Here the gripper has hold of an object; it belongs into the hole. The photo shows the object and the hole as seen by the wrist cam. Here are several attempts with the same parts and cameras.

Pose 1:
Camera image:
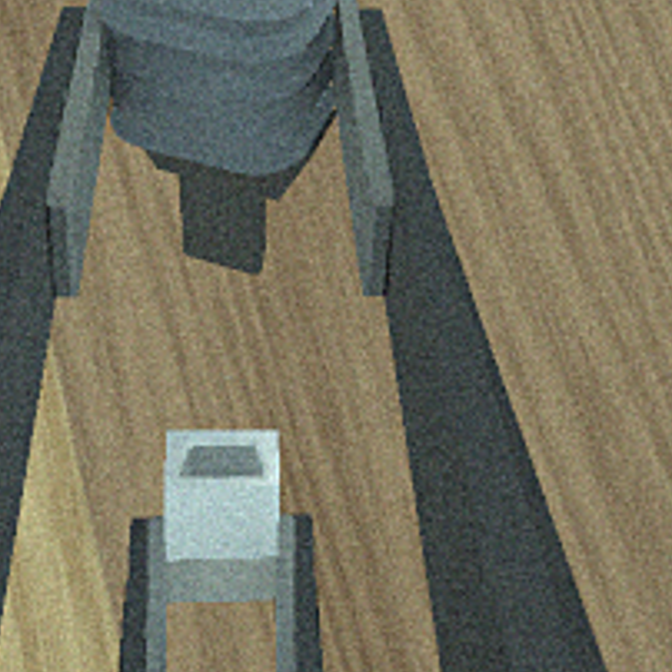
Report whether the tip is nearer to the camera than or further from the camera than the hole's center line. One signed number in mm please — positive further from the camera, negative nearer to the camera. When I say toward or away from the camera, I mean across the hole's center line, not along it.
8.4
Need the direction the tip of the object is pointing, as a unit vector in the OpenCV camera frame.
[-0.01, 0.84, 0.55]

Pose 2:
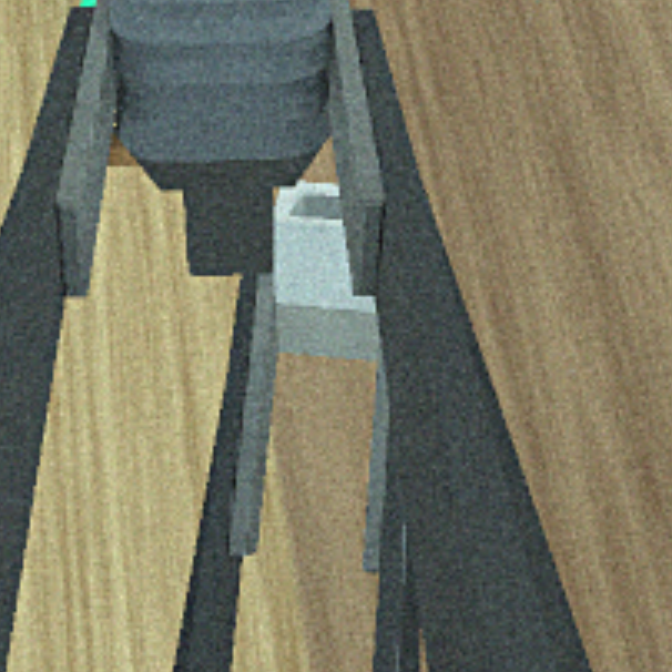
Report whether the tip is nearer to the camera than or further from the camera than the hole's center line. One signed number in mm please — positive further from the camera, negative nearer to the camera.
-13.1
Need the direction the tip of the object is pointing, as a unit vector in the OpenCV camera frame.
[0.00, 0.87, 0.50]

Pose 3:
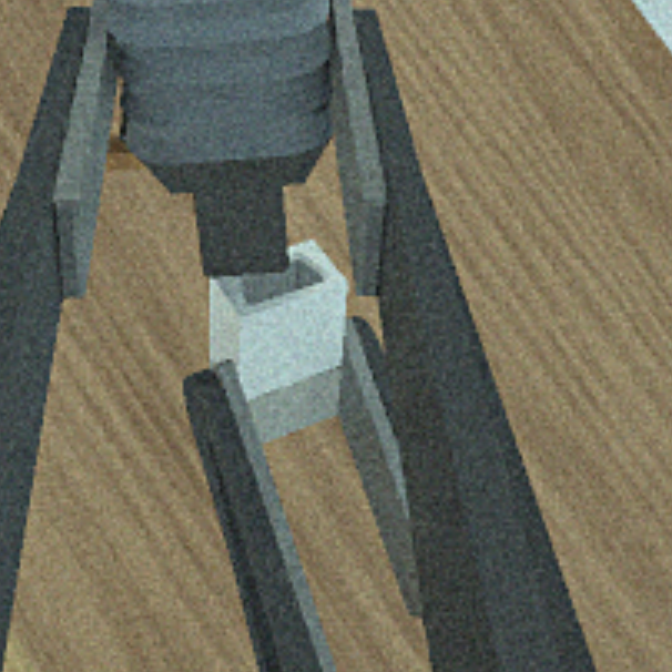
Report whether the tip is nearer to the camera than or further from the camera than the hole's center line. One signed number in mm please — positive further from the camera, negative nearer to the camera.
-0.2
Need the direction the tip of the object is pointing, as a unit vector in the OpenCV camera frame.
[0.06, 0.87, 0.49]
